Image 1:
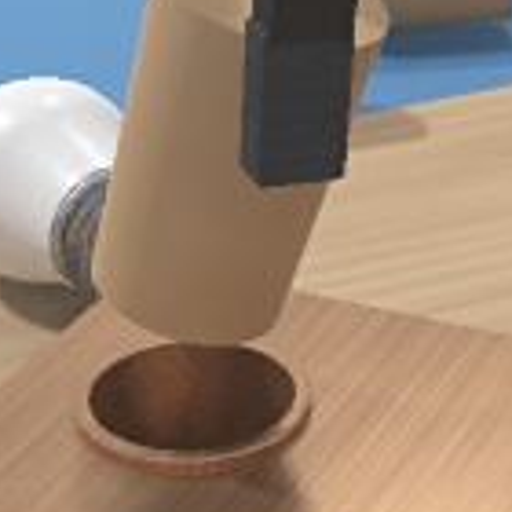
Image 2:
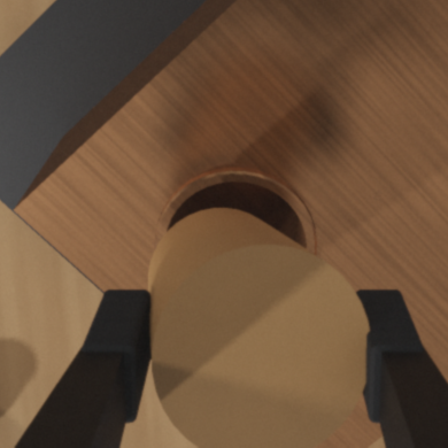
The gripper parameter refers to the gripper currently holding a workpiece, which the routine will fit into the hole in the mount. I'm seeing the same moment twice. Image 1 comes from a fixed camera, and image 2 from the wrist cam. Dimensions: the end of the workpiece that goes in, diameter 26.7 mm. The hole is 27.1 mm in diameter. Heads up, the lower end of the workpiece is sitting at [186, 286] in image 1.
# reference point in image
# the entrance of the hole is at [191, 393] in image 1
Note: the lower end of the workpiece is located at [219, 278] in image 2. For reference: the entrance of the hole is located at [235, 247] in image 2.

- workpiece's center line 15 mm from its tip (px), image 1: [215, 188]
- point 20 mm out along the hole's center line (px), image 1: [183, 256]
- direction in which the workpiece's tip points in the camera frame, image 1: [-0.23, 0.84, 0.49]
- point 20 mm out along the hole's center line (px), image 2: [233, 299]
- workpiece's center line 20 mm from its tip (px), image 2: [236, 308]
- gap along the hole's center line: 14.3 mm
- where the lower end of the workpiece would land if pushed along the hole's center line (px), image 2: [222, 243]
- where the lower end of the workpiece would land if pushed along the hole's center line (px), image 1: [192, 382]
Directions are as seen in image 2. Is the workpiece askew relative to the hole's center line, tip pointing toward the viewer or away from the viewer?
away
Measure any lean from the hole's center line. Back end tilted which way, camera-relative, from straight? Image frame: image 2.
Toward the camera.
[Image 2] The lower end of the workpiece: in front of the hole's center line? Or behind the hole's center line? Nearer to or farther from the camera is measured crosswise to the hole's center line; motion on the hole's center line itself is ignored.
in front
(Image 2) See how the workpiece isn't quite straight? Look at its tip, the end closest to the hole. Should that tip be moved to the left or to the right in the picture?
Right
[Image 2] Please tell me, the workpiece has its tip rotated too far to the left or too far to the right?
Too far to the left.
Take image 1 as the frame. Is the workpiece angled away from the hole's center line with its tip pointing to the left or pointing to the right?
left
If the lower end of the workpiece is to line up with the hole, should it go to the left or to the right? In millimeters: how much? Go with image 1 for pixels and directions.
0.2 mm left
